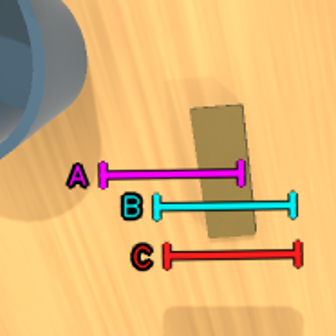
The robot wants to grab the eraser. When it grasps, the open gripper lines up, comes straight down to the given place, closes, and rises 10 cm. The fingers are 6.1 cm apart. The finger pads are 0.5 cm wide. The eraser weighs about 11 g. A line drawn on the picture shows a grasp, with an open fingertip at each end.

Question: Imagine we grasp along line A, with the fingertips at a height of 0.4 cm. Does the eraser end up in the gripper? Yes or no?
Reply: No
